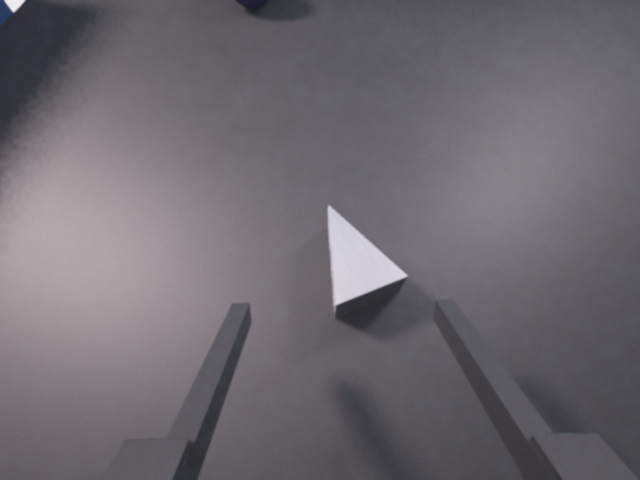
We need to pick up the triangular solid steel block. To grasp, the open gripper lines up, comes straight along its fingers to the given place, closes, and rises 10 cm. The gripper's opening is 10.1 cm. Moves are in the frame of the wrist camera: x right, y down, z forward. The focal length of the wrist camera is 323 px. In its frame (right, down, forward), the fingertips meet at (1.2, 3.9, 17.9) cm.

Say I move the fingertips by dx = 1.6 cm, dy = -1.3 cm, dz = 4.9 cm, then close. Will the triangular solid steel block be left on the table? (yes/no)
no
